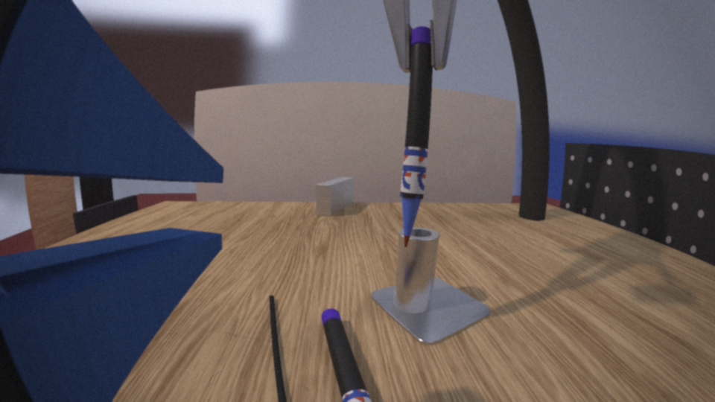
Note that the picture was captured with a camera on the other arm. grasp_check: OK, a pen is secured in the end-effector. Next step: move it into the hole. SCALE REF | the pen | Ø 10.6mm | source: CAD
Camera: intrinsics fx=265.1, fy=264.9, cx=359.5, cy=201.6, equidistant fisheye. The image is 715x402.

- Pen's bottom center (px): [405, 246]
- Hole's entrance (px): [419, 232]
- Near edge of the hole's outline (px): [419, 236]
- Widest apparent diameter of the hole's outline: 26 px
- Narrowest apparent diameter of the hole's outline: 8 px
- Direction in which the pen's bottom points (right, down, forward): [-0.09, 0.99, 0.11]
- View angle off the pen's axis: 75°
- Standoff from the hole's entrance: 3 mm
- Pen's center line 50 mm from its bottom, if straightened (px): [411, 136]
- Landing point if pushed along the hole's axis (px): [405, 252]

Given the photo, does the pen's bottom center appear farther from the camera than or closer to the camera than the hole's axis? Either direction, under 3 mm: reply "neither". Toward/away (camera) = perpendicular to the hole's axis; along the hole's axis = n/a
Closer

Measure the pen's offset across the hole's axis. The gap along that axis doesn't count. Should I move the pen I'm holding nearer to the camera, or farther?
I should move it farther.

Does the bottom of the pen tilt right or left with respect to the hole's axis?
Left

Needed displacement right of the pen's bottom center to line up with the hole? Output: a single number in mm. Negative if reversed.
6

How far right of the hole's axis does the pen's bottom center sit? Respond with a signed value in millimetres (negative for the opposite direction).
-6

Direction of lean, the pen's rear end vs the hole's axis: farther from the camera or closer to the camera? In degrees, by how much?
Farther, 6°

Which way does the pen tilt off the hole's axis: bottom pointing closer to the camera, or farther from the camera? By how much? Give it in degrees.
Closer, 6°
